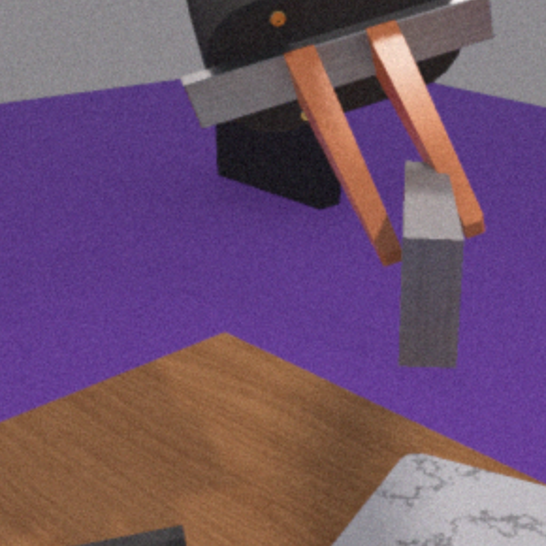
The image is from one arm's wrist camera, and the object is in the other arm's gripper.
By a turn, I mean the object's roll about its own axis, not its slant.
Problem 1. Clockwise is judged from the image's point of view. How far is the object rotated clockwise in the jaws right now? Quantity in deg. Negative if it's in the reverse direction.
19
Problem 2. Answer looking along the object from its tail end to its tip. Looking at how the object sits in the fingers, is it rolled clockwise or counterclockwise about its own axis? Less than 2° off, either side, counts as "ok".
Counterclockwise
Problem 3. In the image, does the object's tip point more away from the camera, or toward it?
Toward
